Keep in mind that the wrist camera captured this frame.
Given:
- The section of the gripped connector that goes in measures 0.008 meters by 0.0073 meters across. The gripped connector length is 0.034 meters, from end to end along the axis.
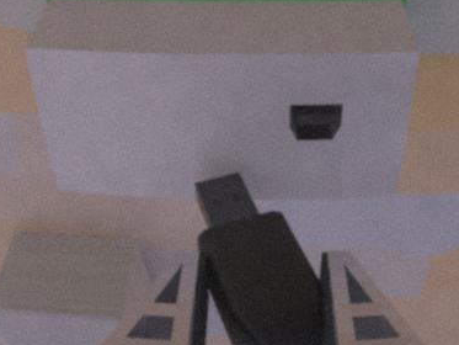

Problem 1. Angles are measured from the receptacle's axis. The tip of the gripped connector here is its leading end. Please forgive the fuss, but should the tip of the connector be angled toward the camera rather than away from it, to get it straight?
No
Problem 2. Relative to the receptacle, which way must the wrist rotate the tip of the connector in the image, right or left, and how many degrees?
Right, 21 degrees
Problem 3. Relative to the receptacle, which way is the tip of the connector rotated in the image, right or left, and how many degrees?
Left, 21 degrees
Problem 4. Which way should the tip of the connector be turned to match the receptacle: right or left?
Right
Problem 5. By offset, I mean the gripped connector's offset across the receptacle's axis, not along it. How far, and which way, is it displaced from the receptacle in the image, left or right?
16.9 mm left
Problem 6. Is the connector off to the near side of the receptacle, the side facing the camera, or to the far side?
far
